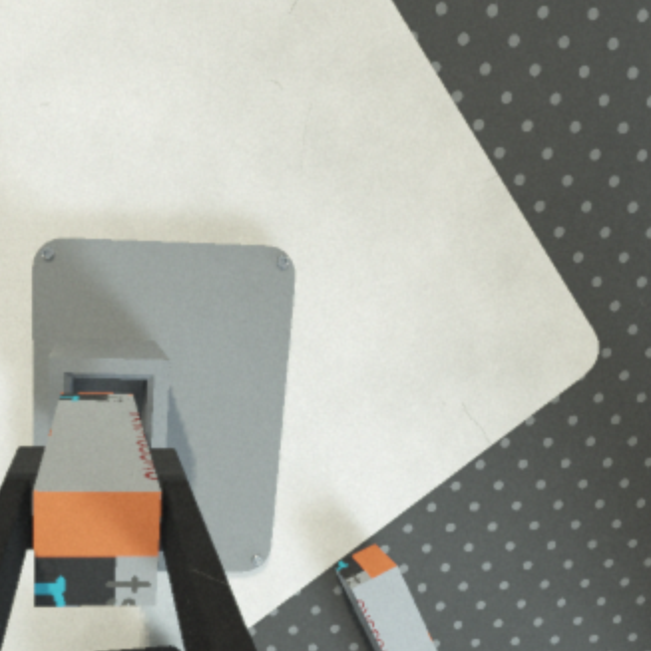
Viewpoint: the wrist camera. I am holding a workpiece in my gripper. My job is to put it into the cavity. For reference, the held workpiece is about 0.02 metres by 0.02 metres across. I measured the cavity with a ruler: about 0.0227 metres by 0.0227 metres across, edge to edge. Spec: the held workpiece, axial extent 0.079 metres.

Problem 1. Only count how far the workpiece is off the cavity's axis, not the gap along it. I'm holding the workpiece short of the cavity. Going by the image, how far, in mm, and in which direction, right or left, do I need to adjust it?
3.5 mm, right

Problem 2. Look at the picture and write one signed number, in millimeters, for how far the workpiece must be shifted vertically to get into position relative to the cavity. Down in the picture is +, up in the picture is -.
-1.3 mm

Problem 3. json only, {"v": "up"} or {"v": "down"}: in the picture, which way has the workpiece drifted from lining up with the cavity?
{"v": "down"}

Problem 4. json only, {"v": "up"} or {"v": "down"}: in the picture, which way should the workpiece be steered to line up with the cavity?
{"v": "up"}
